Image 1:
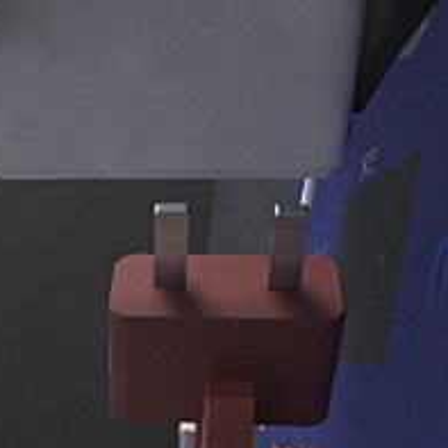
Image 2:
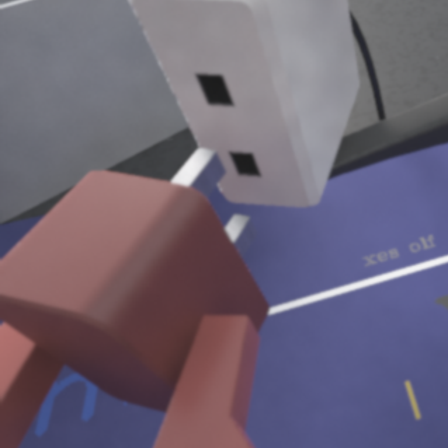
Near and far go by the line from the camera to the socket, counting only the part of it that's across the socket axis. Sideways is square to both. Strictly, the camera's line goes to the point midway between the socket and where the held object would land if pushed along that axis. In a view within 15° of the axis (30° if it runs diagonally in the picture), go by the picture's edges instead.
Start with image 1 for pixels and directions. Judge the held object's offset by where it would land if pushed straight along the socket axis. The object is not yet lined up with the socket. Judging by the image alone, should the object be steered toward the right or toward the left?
Toward the left

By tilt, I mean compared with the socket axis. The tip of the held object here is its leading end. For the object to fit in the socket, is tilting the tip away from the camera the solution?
Yes

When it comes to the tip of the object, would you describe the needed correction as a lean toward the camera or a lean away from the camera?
Away

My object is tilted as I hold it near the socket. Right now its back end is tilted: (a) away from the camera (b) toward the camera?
a
